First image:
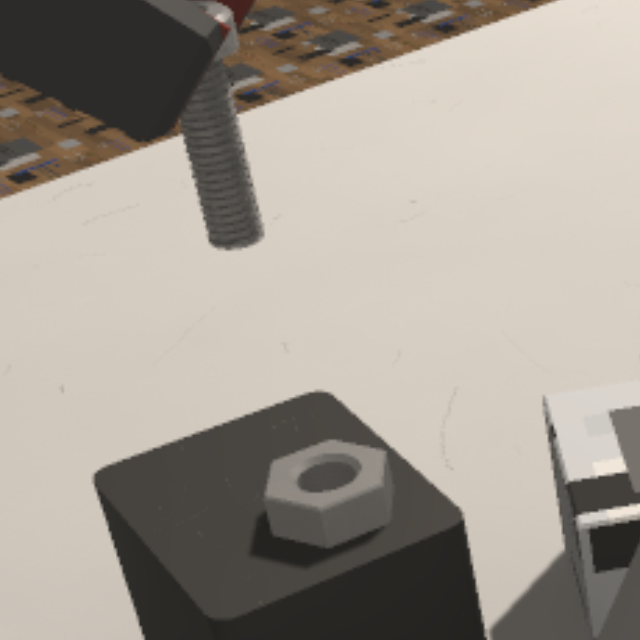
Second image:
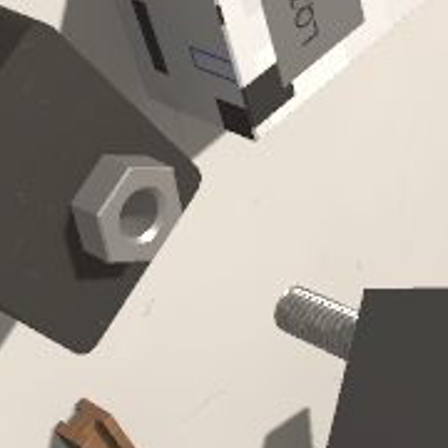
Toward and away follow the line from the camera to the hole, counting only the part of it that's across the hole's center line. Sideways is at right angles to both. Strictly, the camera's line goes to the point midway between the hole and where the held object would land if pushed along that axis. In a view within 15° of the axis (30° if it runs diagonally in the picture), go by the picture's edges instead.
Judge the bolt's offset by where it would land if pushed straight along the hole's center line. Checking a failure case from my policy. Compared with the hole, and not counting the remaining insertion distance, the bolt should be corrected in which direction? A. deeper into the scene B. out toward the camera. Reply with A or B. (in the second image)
A
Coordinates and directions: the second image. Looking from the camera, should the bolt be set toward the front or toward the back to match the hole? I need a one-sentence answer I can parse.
It should be set toward the back.
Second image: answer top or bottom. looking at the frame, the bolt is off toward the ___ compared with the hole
bottom
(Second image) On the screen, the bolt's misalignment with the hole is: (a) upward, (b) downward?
(b) downward
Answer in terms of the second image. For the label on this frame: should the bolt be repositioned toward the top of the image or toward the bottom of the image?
Top
